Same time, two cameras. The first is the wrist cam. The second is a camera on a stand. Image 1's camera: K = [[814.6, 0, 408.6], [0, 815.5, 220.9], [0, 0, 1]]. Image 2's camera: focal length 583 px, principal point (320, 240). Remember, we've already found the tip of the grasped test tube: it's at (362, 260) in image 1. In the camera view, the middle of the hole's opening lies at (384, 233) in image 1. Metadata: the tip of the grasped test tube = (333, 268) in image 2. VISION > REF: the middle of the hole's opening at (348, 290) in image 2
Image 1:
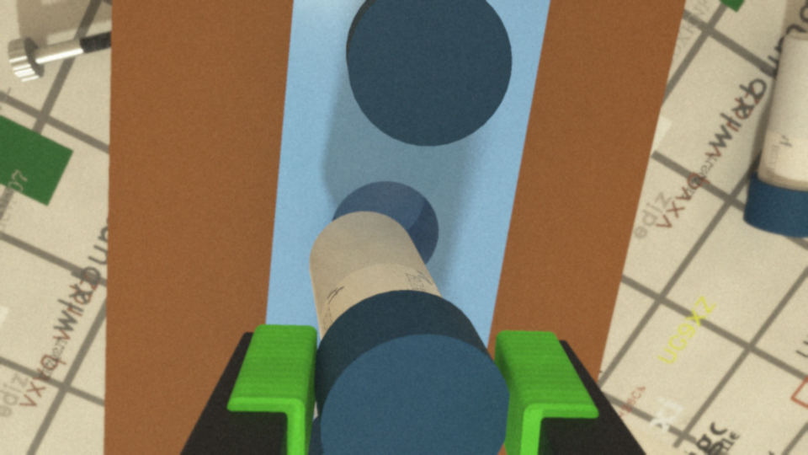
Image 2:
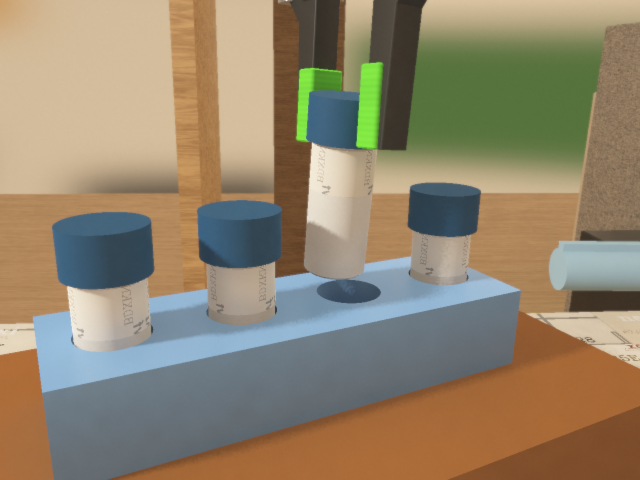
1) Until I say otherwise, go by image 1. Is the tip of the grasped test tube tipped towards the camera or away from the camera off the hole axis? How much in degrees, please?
0°
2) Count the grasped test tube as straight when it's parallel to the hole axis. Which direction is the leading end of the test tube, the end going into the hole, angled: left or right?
left
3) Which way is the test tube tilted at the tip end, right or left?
Left
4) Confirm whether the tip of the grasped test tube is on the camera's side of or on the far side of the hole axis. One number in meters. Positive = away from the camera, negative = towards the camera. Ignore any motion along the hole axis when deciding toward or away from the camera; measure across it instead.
0.0023
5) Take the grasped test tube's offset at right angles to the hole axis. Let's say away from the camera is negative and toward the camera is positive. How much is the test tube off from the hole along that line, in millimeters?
-2.3 mm
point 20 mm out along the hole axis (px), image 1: (391, 269)
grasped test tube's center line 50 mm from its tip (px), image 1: (404, 383)
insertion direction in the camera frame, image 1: [-0.09, -0.32, 0.94]
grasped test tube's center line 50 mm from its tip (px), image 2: (346, 128)
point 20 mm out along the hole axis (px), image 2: (350, 237)
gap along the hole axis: 0.0074 m
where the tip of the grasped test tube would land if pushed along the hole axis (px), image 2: (333, 288)
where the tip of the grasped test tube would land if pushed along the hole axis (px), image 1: (360, 247)
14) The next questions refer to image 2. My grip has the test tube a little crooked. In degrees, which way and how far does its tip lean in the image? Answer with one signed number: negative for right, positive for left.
3°
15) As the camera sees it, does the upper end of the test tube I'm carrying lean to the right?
Yes
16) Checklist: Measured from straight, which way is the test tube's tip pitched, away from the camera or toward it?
The tip is pitched 3° away from the camera.
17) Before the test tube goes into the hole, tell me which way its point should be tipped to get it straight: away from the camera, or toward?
Toward
